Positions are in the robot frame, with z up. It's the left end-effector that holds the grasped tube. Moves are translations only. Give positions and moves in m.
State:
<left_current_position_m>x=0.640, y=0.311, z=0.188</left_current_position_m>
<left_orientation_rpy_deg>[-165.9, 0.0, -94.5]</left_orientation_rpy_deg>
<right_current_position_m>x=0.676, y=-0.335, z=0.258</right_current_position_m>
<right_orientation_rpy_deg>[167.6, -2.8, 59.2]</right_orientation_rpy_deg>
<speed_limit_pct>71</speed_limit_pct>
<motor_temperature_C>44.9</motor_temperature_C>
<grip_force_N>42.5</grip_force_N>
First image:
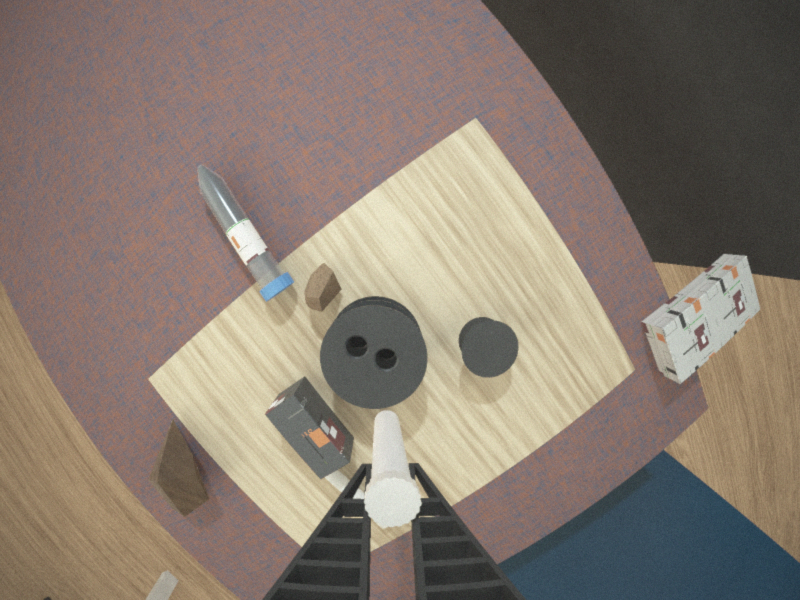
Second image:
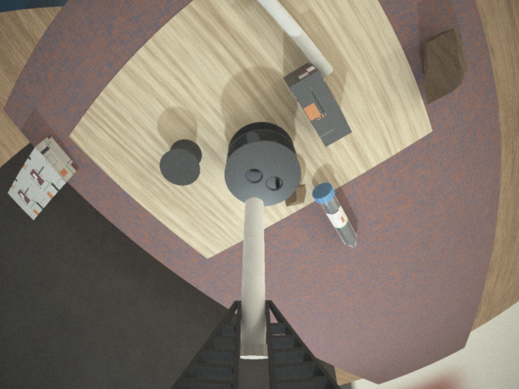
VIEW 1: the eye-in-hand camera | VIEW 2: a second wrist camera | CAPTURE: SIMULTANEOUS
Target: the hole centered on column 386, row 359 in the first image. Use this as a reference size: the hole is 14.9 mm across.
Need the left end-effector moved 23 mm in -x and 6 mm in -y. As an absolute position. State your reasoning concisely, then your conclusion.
Now at x=0.640, y=0.311, z=0.188
Move by x=-0.023, y=-0.006, z=0.000
x: 0.640 - 0.023 = 0.617
y: 0.311 - 0.006 = 0.305
z: 0.188 + 0.000 = 0.188
Answer: x=0.617, y=0.305, z=0.188
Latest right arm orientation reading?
[167.6, -2.8, 59.2]
